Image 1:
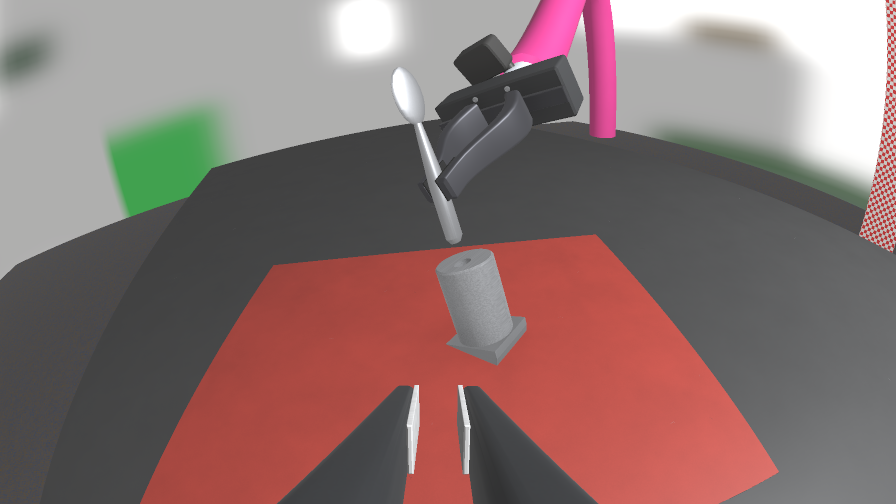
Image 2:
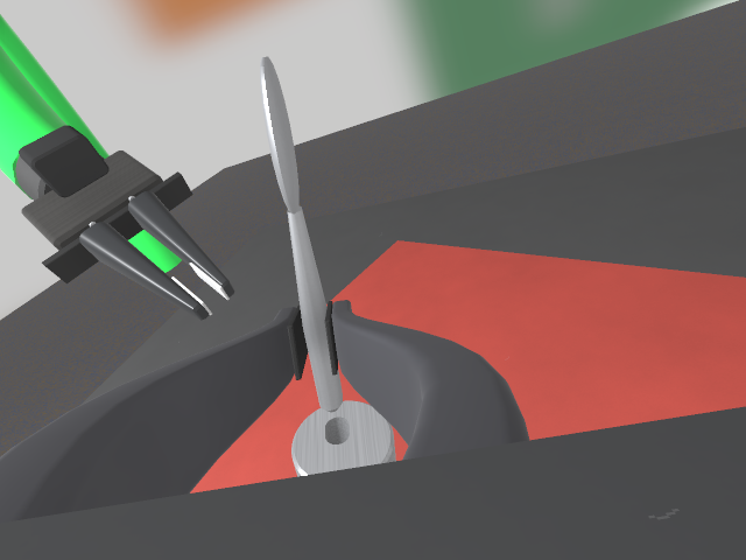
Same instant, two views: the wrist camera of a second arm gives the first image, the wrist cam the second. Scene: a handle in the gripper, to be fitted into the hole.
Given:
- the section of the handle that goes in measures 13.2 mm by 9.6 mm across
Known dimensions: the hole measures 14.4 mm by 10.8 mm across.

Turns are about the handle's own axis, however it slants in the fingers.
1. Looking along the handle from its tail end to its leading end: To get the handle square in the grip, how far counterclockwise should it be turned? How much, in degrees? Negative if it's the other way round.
0
